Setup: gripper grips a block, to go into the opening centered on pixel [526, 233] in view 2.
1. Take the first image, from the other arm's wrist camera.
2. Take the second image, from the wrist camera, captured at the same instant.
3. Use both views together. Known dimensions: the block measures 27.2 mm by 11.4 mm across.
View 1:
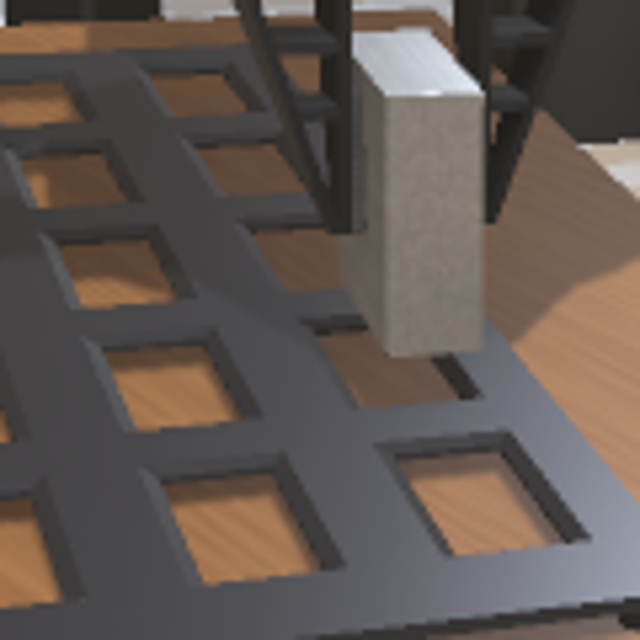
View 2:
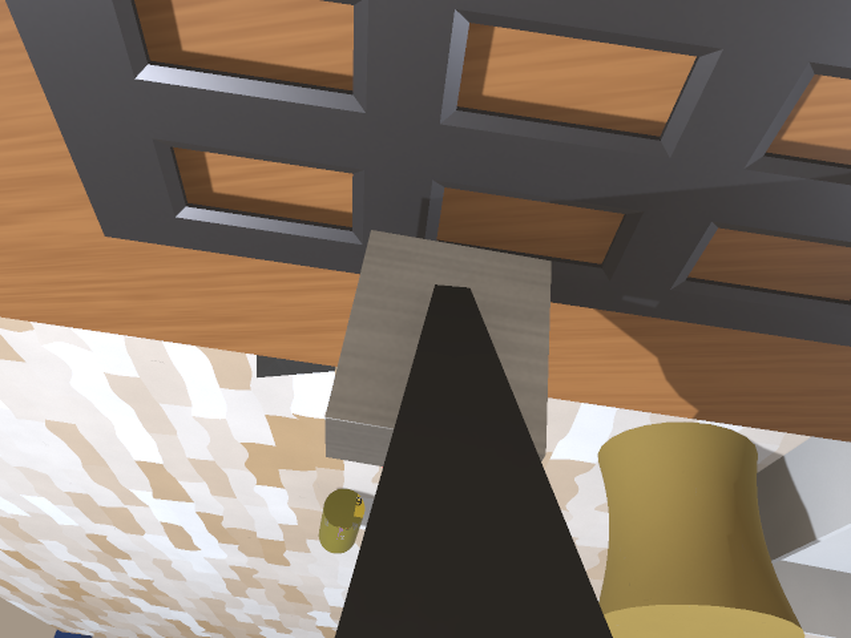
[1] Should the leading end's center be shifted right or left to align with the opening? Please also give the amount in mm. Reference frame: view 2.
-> Right, 11 mm

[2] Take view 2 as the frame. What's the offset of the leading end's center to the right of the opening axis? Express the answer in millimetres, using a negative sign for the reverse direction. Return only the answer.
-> -11

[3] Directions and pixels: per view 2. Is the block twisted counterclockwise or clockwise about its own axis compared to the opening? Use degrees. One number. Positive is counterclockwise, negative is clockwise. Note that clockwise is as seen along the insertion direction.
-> -1

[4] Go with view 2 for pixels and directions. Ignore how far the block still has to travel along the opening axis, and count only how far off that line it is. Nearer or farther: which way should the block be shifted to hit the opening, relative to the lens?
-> Farther

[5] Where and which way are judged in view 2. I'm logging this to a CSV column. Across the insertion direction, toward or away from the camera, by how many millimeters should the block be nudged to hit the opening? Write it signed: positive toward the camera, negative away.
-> -1
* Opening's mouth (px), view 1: (386, 357)
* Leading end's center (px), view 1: (408, 314)
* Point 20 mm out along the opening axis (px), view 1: (384, 207)
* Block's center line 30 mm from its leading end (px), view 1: (407, 75)
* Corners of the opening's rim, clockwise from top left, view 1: (311, 322), (407, 315), (465, 393), (362, 402)
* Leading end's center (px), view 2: (455, 269)
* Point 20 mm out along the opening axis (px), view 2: (522, 332)
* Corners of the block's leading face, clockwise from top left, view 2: (371, 229), (551, 260), (533, 306), (368, 278)
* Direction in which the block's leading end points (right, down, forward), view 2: [0.13, -0.79, 0.59]
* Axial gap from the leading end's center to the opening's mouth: 10 mm
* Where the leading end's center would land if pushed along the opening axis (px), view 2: (461, 225)
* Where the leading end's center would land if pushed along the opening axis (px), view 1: (409, 387)

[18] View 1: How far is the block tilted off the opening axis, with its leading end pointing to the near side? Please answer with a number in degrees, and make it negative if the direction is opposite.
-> -1

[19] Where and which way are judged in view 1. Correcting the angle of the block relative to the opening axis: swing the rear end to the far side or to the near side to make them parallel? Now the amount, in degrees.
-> Far side, 1°
